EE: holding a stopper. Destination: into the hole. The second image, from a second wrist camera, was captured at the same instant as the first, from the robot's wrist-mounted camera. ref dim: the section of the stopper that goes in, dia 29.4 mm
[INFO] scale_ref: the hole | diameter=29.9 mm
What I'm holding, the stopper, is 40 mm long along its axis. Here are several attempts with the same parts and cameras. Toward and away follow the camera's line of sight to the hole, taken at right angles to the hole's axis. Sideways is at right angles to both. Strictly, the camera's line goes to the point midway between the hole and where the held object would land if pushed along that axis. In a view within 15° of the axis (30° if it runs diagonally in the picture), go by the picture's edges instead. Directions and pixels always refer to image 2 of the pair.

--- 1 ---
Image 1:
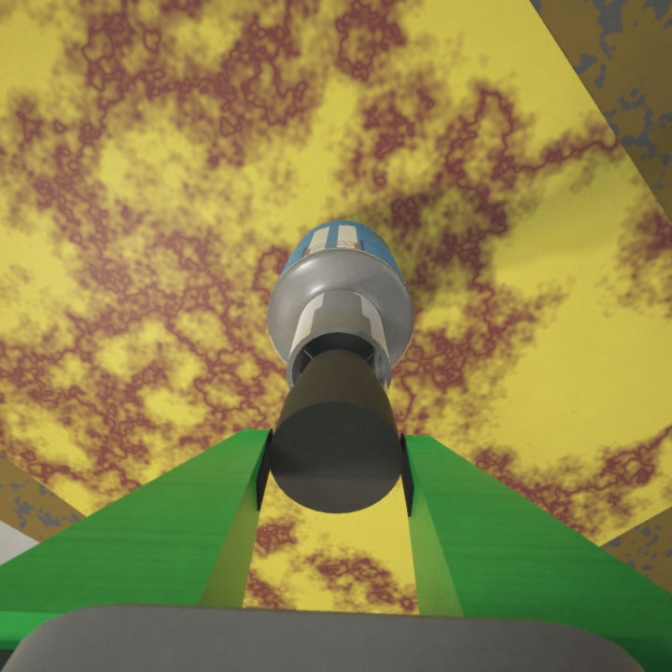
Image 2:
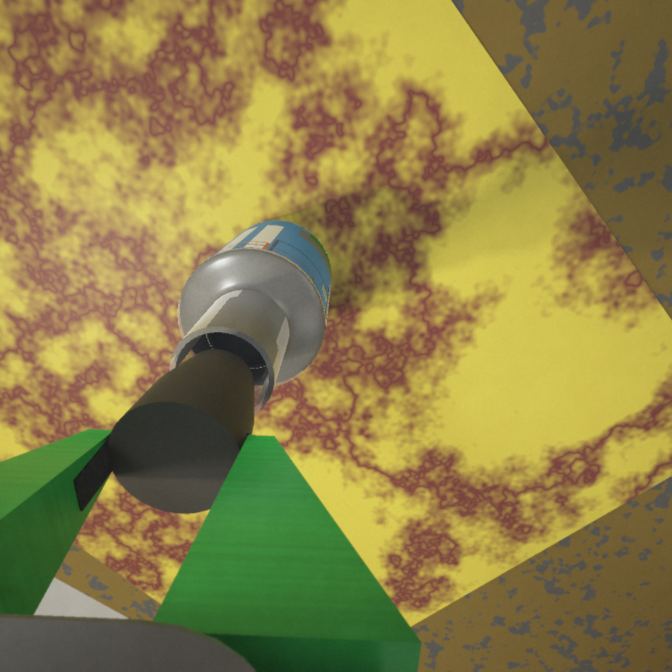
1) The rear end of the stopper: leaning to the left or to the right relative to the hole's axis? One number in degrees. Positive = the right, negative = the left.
0
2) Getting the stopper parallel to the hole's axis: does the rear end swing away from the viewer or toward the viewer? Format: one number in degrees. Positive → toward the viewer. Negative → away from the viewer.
0
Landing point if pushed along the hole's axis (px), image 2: [222, 375]
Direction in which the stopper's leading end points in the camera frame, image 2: [0.02, -0.37, 0.93]

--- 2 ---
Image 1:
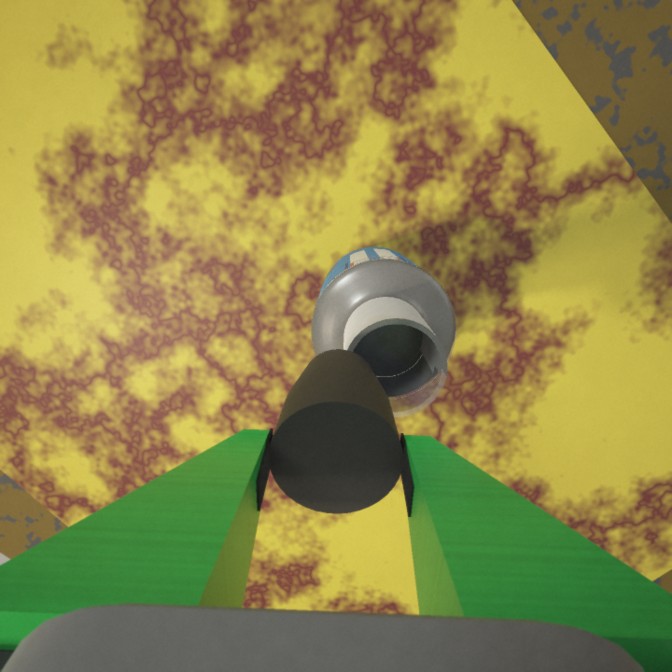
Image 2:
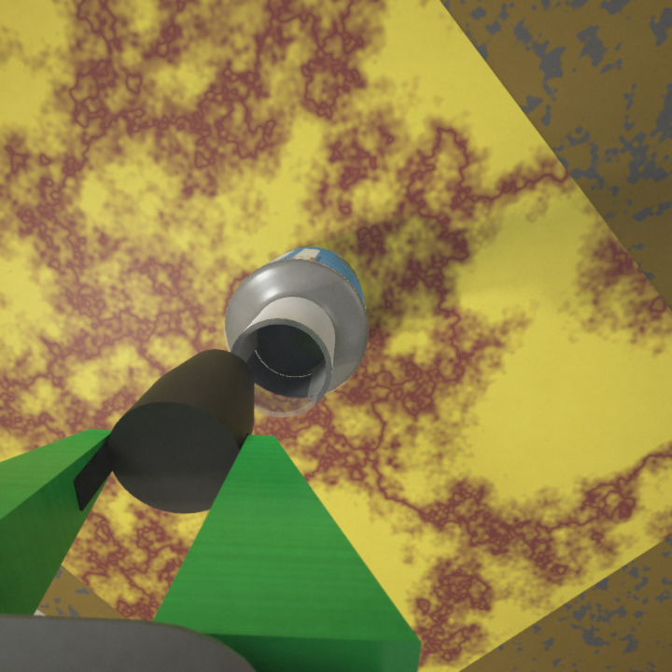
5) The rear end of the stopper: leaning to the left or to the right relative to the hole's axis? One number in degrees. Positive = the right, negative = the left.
4
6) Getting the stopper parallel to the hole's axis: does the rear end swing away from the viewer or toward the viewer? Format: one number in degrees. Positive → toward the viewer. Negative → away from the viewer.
6
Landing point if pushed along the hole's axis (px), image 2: [224, 374]
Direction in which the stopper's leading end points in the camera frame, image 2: [0.02, -0.37, 0.93]

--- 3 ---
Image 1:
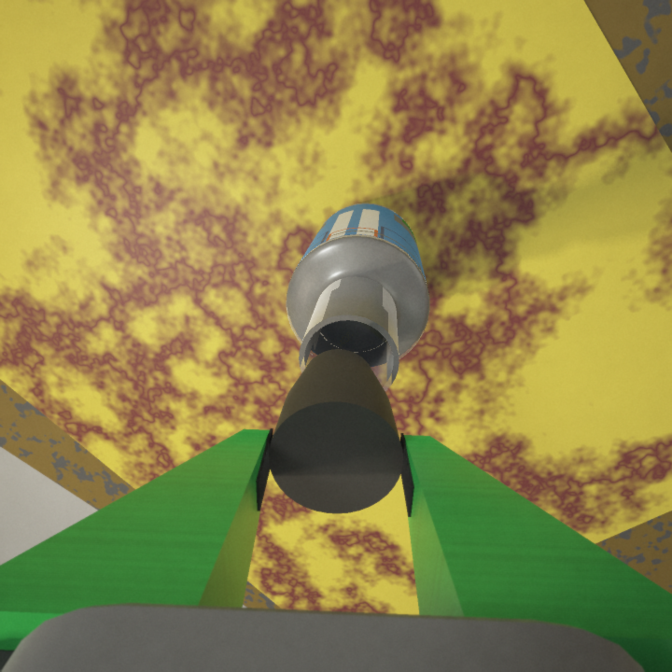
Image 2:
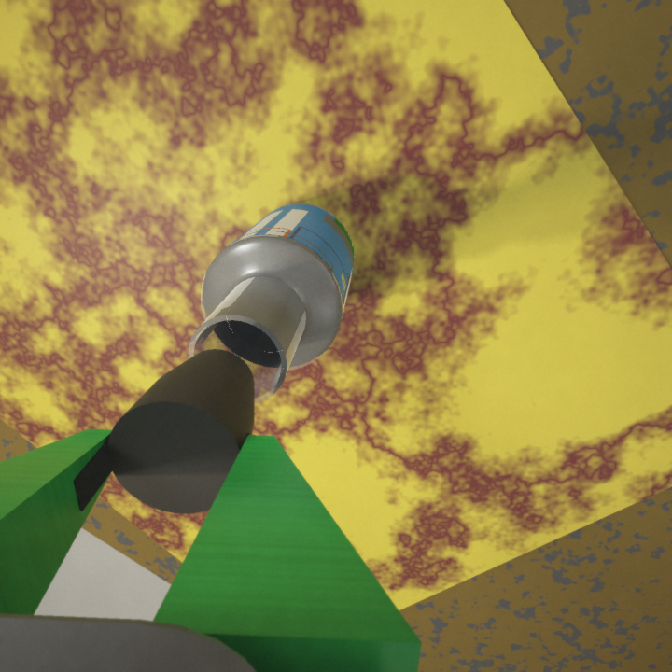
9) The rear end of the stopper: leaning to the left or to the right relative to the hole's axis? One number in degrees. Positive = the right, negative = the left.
2
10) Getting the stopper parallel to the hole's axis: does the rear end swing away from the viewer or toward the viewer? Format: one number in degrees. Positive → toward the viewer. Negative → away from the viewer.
-5
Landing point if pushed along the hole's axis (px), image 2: [231, 362]
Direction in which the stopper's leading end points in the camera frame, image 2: [0.02, -0.37, 0.93]

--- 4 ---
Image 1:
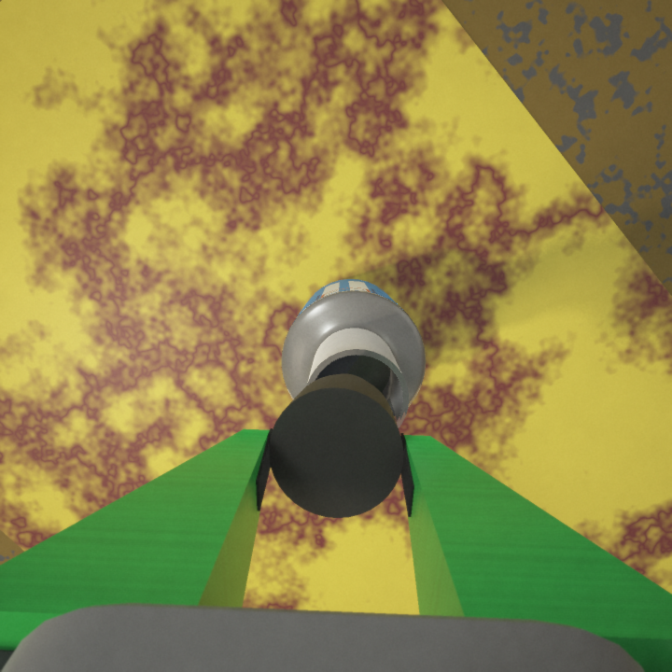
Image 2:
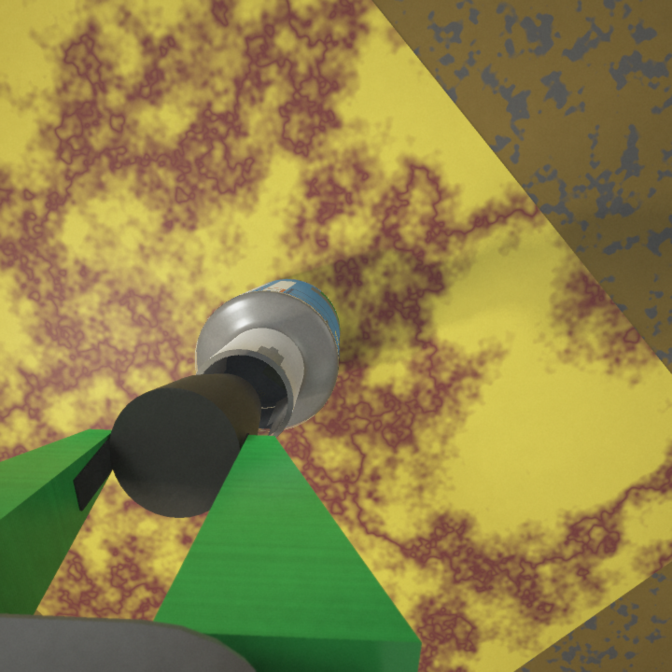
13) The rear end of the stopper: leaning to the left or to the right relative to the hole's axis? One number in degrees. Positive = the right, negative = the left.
-3
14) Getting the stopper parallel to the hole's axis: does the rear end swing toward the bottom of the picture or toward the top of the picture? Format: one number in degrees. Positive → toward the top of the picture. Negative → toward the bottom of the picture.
-4
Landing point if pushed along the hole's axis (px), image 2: [229, 404]
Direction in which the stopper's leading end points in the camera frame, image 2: [0.08, -0.12, 0.99]

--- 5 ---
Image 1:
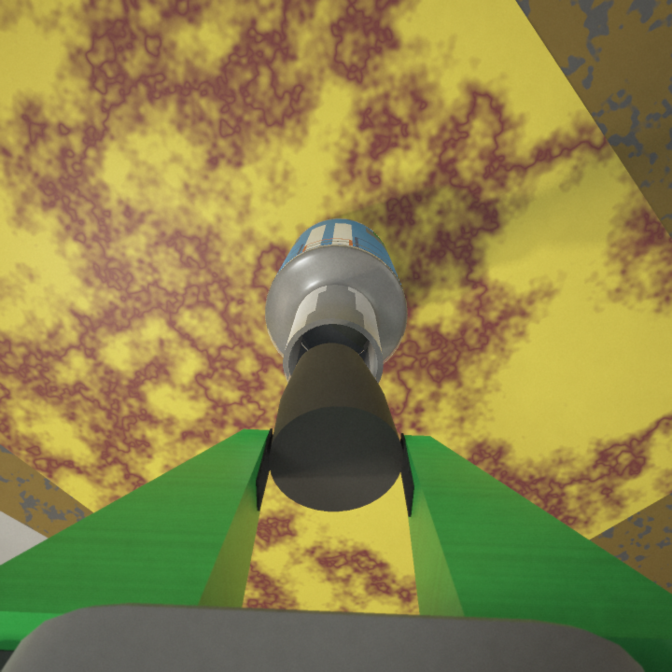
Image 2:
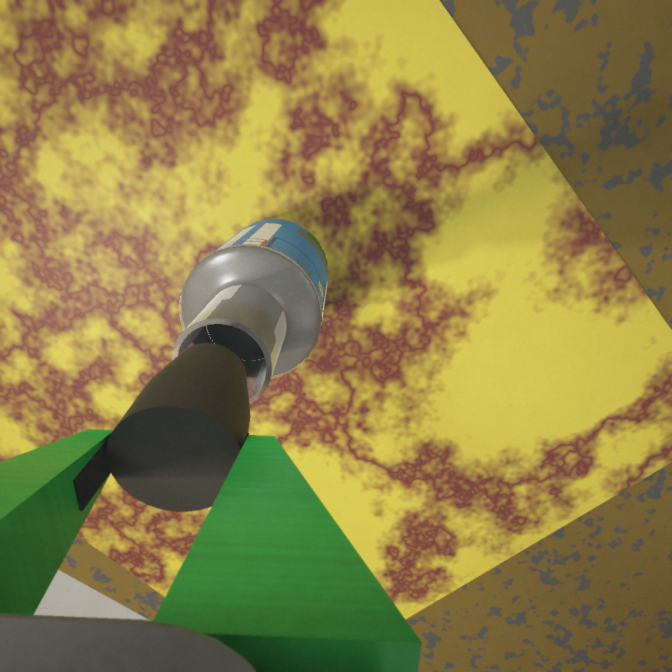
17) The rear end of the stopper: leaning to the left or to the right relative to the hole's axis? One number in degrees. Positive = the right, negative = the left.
5
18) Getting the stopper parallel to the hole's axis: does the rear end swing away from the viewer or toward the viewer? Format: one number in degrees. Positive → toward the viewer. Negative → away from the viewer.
2
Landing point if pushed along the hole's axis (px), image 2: [220, 358]
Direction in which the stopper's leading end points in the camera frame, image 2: [-0.04, -0.44, 0.90]
